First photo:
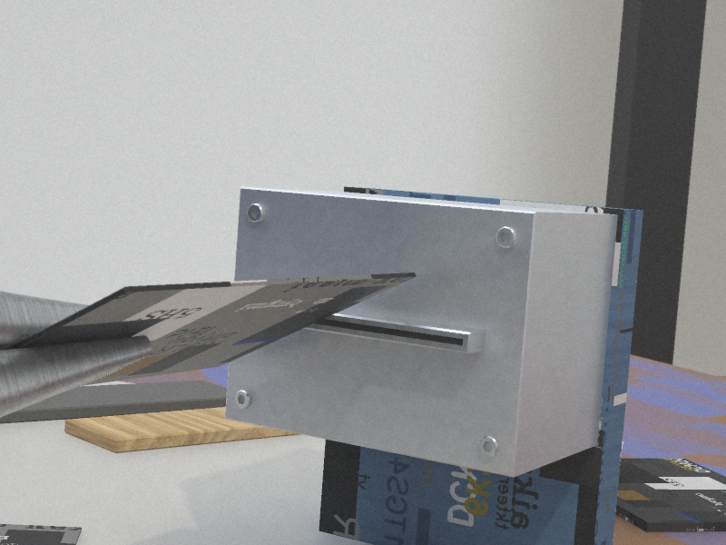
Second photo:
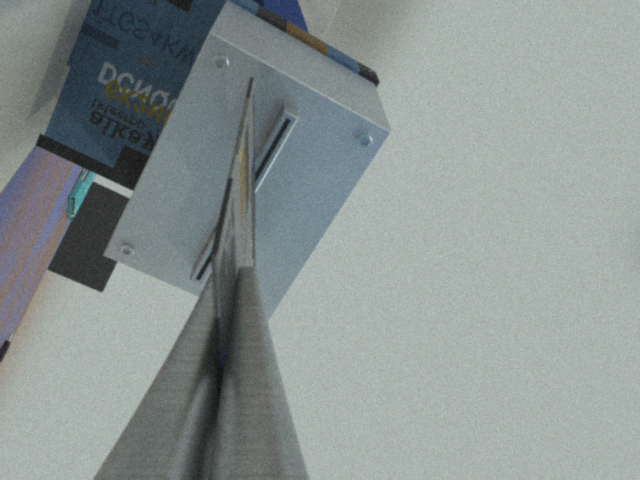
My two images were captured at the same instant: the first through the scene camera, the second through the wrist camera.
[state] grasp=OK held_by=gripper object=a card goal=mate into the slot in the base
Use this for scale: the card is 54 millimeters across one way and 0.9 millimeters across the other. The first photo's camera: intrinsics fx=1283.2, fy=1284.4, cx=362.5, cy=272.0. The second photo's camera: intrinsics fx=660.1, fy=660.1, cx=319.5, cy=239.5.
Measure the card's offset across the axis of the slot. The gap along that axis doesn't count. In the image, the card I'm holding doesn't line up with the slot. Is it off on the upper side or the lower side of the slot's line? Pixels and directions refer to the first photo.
upper
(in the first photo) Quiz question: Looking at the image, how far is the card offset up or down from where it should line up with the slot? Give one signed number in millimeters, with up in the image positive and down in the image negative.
+1.5 mm
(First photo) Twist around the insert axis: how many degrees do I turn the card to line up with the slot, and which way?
28°, clockwise
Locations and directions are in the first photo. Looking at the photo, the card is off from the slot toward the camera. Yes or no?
No
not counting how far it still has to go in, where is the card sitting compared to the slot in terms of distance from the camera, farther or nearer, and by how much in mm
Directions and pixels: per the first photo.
farther, 8.1 mm
